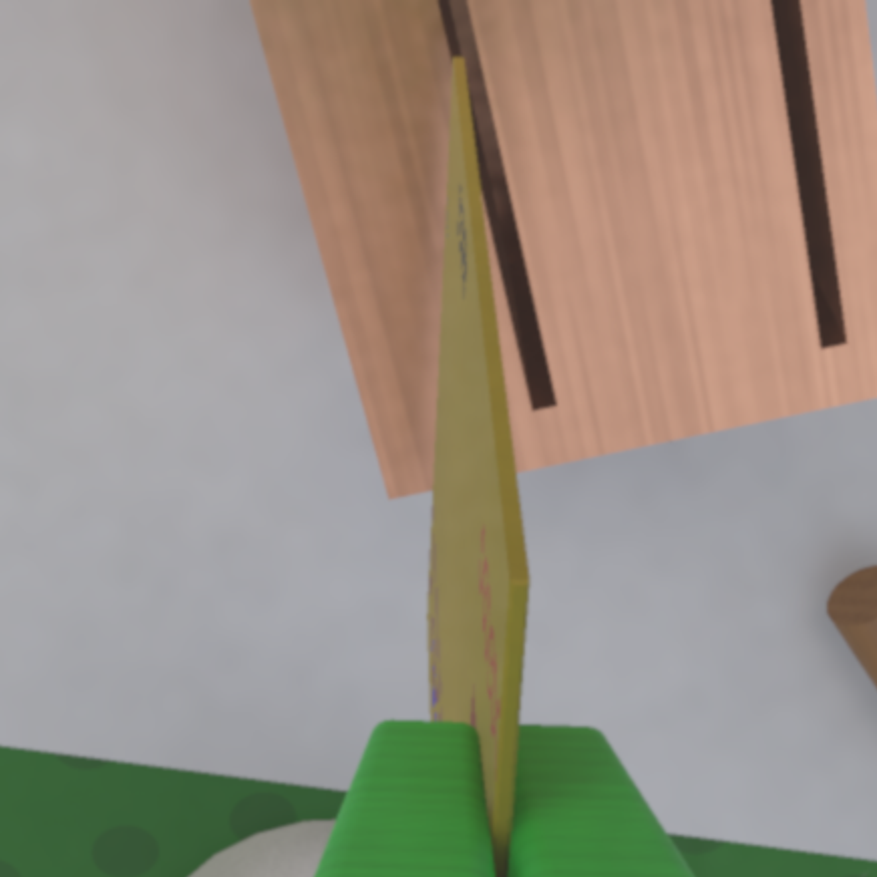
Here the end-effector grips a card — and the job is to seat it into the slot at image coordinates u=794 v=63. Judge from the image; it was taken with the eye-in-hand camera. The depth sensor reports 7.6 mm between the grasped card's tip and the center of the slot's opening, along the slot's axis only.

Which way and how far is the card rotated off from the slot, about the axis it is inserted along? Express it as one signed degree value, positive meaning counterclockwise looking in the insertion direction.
-15°
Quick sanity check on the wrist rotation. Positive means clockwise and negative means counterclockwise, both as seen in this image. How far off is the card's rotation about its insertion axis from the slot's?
15°
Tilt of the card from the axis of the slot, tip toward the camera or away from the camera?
away
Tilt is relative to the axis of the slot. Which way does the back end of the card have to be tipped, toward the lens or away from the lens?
Away from the lens
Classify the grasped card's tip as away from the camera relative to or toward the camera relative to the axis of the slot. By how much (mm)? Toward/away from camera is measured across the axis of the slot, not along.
away, 13.5 mm
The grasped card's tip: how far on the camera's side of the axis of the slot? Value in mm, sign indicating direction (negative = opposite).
-13.5
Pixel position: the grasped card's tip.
(443, 356)
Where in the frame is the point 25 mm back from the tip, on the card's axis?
(451, 485)
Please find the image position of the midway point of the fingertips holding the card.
(479, 845)
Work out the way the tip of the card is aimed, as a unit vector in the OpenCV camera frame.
[0.06, -0.46, 0.89]
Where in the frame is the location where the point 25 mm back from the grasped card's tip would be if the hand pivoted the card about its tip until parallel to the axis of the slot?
(455, 500)
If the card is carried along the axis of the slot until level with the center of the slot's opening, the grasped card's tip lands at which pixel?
(441, 319)
